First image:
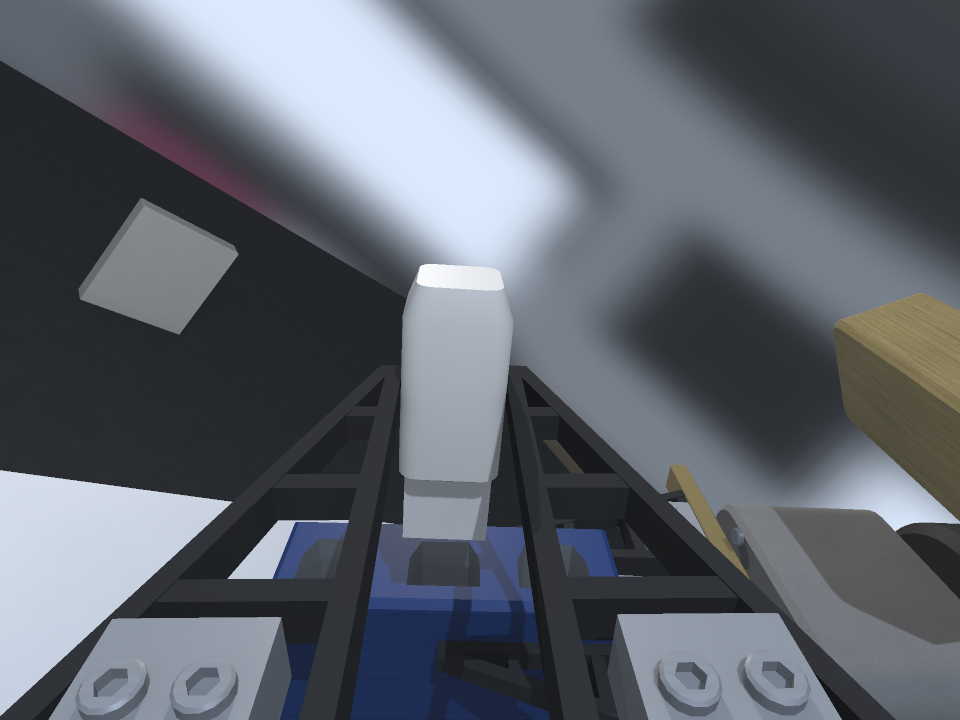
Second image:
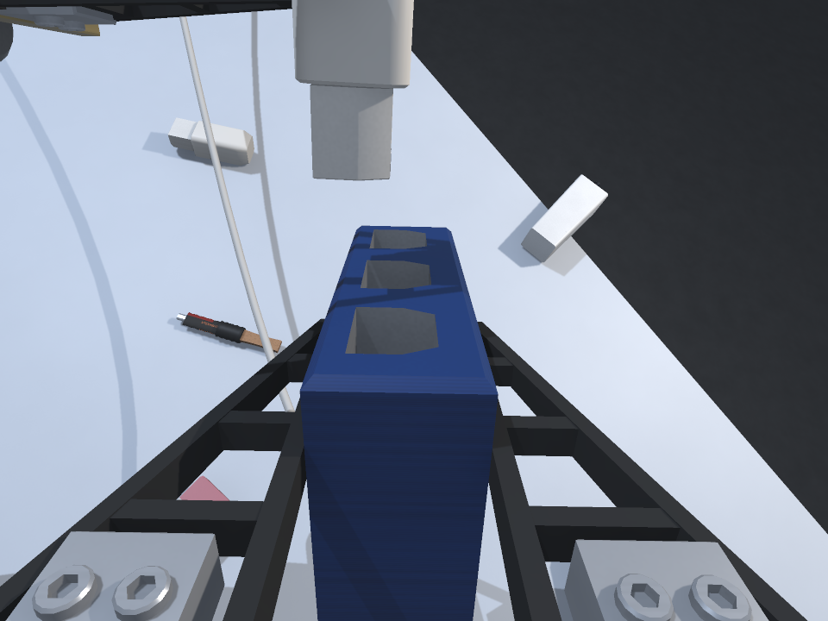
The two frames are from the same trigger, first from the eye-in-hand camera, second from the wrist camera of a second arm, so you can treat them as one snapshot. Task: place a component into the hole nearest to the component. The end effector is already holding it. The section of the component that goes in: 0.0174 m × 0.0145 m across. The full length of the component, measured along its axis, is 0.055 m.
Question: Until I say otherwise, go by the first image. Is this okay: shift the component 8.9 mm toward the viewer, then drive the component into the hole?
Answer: Not yet. That move goes the wrong way. Tilt the component's tail end 2 deg to the left, pivoting on its tip. Shift the component 8.9 mm away from the viewer. Then guide it straight in.
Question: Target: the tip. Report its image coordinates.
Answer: (444, 517)
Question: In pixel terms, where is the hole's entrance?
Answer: (444, 562)
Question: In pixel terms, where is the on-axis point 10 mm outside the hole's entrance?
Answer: (445, 531)
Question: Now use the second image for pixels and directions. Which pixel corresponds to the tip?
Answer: (354, 171)
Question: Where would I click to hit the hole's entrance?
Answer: (397, 273)
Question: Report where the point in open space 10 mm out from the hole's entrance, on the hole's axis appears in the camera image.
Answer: (397, 229)
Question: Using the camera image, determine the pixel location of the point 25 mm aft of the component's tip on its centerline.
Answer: (355, 32)
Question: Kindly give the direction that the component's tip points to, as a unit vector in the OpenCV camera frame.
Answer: [-0.05, 0.90, 0.44]
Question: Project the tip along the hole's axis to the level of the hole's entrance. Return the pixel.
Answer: (356, 273)
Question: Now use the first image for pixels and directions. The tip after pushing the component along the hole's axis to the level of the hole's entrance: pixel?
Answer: (443, 590)
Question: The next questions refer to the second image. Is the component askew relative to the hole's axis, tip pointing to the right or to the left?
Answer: Left
